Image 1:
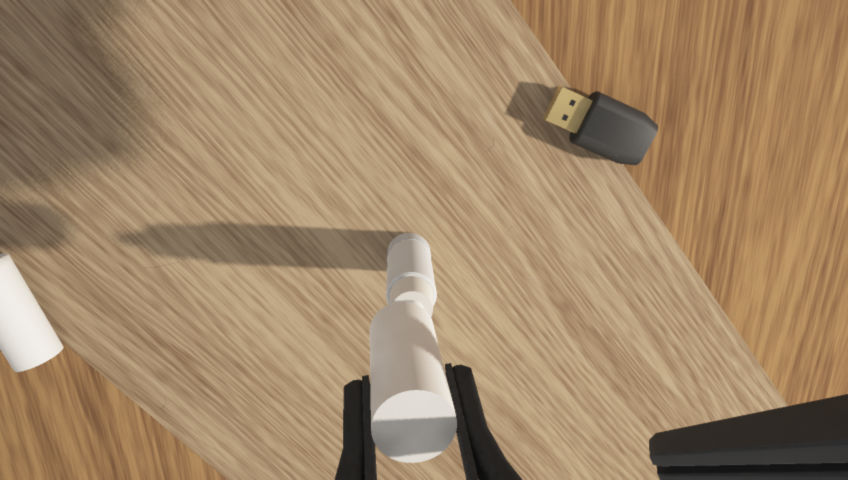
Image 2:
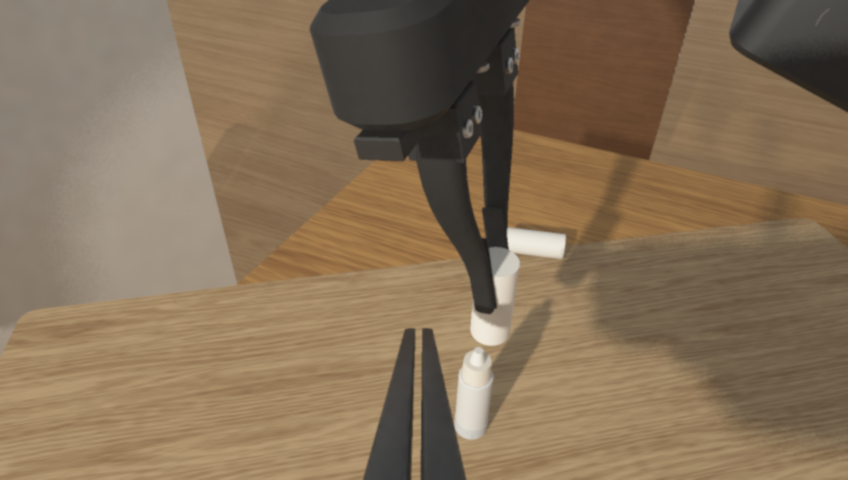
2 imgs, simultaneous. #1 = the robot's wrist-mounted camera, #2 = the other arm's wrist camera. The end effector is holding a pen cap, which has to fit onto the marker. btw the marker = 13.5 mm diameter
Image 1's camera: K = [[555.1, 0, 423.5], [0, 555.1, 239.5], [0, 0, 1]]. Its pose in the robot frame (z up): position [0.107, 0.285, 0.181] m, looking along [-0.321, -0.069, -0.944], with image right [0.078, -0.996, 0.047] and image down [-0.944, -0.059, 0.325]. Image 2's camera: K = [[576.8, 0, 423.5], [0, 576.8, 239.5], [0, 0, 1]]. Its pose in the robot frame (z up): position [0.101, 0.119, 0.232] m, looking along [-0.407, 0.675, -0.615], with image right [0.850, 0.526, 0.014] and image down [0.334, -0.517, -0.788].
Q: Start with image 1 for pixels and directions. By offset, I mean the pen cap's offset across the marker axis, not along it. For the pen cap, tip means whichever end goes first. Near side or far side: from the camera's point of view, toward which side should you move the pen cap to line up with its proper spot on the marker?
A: Far side
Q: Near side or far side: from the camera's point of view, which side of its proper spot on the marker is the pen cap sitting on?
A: Near side
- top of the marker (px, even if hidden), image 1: [412, 320]
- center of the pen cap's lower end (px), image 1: [401, 330]
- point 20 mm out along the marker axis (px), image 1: [415, 357]
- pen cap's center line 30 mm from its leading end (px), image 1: [410, 397]
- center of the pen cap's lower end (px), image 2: [490, 330]
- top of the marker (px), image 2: [478, 350]
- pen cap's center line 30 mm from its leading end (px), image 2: [495, 280]
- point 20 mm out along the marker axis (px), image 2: [482, 318]
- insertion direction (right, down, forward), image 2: [-0.01, 0.79, 0.62]
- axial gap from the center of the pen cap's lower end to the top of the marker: 11 mm
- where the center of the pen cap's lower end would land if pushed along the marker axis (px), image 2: [488, 348]
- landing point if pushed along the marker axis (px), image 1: [401, 311]
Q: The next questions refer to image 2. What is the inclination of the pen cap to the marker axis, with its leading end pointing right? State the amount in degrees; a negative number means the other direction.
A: +1
